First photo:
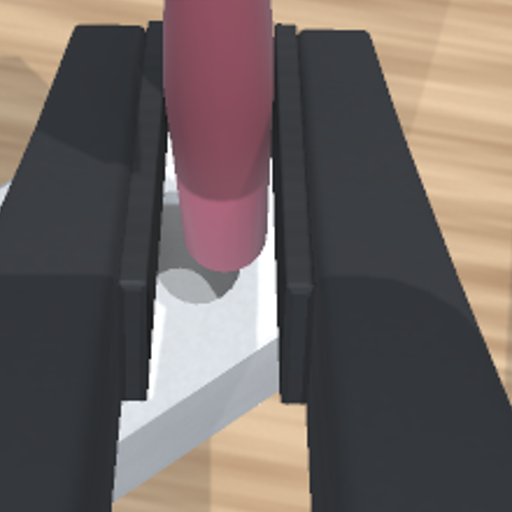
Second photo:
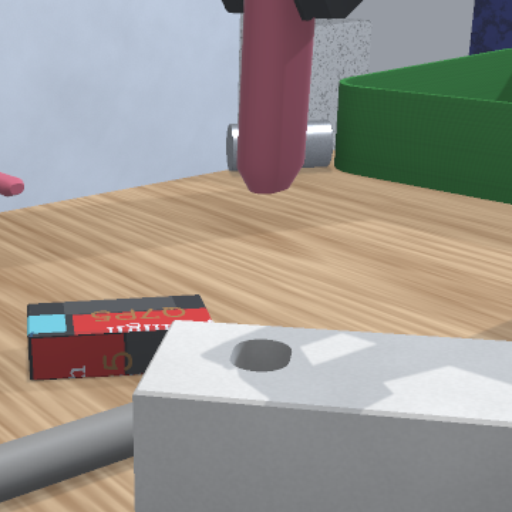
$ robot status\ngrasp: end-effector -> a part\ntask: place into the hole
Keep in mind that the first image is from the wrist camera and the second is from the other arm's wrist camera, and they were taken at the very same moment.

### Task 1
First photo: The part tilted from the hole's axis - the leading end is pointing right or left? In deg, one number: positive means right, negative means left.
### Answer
2
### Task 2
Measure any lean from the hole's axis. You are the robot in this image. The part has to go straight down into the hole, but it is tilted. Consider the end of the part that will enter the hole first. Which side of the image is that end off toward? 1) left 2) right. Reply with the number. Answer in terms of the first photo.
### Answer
2
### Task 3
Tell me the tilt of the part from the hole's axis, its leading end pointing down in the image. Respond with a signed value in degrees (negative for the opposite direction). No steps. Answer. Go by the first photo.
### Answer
1
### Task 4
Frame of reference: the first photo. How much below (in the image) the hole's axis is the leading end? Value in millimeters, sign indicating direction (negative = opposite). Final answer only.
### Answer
5.1
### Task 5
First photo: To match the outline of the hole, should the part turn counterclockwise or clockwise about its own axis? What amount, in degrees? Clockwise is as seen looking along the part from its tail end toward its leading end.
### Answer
Counterclockwise, 35°
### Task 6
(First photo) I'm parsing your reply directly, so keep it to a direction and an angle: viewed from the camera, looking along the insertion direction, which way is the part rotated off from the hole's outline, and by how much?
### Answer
clockwise 35°
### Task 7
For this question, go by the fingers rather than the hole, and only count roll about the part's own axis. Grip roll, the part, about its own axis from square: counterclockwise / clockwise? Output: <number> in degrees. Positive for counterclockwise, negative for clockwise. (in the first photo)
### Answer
0
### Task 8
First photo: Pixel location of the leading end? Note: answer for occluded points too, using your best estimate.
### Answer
[226, 221]
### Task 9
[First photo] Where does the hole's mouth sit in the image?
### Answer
[188, 246]
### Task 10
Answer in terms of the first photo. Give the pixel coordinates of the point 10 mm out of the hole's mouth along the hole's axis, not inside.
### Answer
[188, 221]
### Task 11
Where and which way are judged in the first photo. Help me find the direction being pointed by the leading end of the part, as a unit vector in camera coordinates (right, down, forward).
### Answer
[0.01, 0.44, 0.90]
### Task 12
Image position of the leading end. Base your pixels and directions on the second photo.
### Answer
[269, 188]
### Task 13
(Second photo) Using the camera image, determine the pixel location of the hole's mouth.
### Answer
[261, 354]
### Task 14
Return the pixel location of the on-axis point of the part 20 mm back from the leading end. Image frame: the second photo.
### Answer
[276, 62]
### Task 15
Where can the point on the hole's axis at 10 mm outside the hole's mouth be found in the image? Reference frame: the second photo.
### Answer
[263, 298]
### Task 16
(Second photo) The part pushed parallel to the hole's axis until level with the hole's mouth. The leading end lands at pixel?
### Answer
[263, 340]
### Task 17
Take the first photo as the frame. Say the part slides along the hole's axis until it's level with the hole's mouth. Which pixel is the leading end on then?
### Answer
[220, 289]
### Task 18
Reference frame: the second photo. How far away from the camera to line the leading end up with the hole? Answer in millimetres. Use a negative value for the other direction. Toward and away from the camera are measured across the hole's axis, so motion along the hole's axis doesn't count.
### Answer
-6.3
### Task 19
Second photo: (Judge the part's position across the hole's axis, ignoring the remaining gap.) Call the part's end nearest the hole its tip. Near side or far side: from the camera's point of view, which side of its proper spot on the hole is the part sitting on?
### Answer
Far side
